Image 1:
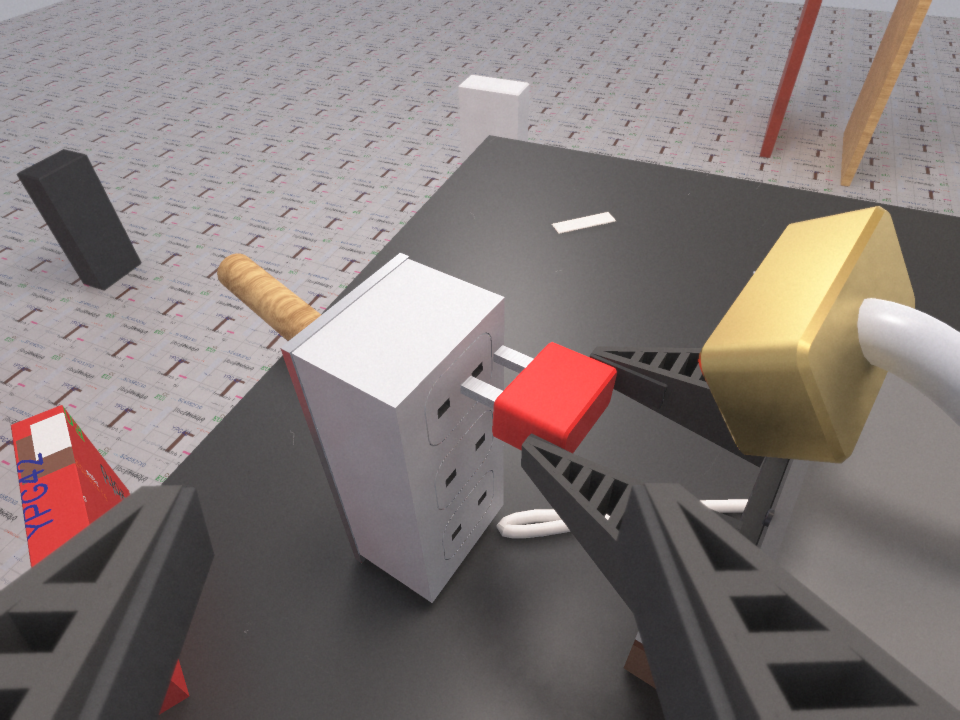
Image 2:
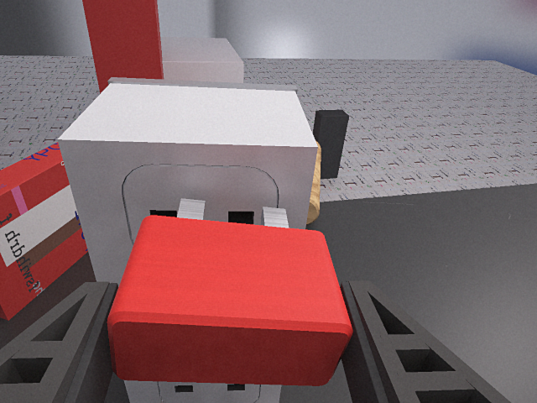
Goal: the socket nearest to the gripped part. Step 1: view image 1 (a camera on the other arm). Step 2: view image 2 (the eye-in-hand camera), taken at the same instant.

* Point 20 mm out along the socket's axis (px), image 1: [506, 411]
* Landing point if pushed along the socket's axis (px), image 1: [473, 364]
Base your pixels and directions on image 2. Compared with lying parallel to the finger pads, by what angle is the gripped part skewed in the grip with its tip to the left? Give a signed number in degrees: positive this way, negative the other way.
0
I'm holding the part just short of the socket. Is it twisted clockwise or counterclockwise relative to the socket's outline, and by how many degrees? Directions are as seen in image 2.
Clockwise, 6 degrees.
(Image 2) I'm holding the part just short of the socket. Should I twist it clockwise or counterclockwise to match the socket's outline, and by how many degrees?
Counterclockwise, 6 degrees.
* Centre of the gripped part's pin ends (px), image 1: [481, 367]
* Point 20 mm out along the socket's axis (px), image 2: [196, 266]
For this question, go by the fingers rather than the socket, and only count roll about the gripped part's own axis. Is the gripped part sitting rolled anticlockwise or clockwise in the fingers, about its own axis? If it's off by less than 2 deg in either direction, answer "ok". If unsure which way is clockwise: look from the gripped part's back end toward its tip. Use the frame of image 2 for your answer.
Clockwise
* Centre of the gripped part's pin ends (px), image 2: [233, 208]
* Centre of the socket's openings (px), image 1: [461, 389]
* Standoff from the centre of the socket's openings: 3.5 mm
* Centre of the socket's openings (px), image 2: [202, 218]
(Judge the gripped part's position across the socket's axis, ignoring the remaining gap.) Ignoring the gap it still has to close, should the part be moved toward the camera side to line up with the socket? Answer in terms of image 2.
No
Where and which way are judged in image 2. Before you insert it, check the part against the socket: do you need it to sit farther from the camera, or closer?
Farther
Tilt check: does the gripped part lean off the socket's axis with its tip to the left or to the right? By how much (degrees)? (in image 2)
0 deg
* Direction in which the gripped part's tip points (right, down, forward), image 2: [-0.07, -0.57, 0.82]
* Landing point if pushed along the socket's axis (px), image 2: [233, 201]
